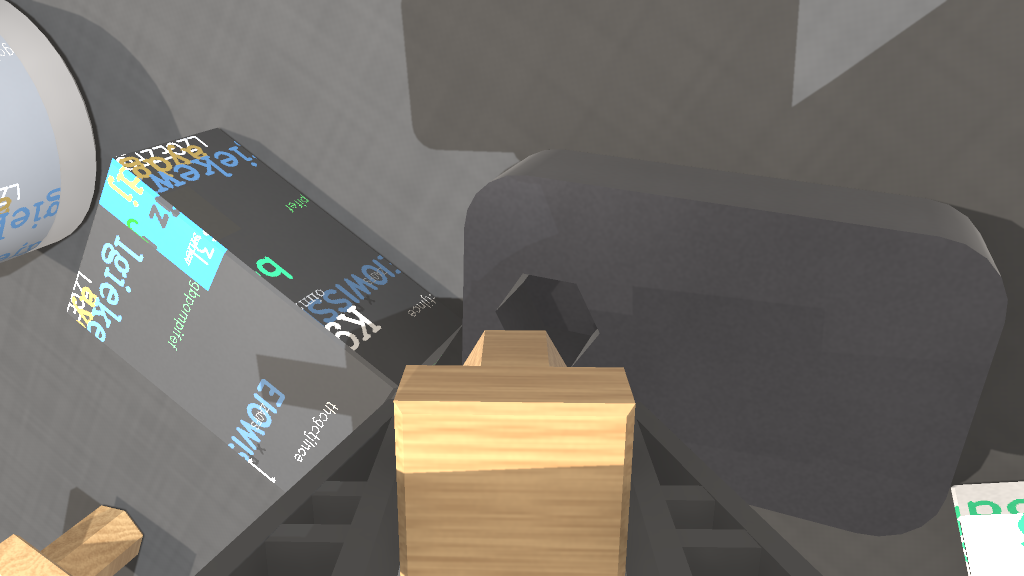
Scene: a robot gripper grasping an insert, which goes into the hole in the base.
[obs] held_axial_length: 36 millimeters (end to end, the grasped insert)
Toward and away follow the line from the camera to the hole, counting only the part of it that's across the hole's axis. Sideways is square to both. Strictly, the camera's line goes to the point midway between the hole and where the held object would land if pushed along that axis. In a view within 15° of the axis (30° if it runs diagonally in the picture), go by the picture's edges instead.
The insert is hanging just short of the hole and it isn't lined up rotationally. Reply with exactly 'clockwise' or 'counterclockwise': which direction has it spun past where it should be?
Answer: counterclockwise
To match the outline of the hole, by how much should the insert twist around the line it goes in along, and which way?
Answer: Clockwise, 3.1°.
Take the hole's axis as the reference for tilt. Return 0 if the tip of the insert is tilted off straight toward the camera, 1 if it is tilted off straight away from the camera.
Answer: 1
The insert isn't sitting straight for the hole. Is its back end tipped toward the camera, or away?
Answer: Toward
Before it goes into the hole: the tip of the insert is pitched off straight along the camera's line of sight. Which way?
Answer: Away from the lens
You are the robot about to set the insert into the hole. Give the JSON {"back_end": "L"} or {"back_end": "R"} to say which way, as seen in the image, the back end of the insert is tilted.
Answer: {"back_end": "R"}
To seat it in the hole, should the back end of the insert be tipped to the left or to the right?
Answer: left
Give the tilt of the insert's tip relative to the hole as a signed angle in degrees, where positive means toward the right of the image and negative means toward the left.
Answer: -13.9°
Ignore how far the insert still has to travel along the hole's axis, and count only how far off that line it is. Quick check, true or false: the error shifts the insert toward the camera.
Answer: False
